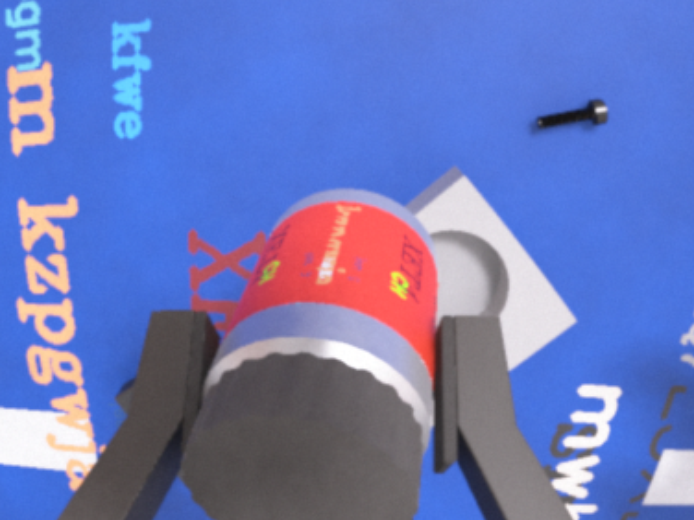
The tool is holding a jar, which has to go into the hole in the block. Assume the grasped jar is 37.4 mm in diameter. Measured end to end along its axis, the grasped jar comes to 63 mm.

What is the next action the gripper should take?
Swing the jar's back end 10° right and 13° towards the camera, pivoting on its leading end. Shift the jar 23.7 mm right and 39.0 mm away from the camera. Then guide it straight in.
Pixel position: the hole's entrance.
x=449, y=288
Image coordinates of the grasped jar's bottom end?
x=352, y=261
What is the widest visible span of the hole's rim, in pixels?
121 px
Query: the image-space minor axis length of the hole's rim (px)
112 px
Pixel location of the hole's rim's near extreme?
x=438, y=231
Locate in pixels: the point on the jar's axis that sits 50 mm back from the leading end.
x=311, y=433
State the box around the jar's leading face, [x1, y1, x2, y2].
[278, 193, 429, 320]
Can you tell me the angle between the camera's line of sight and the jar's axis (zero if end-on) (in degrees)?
34°
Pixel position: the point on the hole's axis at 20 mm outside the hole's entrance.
x=458, y=311
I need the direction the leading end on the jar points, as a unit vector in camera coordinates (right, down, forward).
[0.15, -0.72, 0.68]
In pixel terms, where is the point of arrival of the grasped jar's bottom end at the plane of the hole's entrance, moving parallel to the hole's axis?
x=354, y=196
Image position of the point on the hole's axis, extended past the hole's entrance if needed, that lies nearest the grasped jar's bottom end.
x=485, y=389
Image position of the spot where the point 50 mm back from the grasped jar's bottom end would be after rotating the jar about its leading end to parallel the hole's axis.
x=348, y=368
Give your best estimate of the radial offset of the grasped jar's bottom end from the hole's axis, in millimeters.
45.6 mm
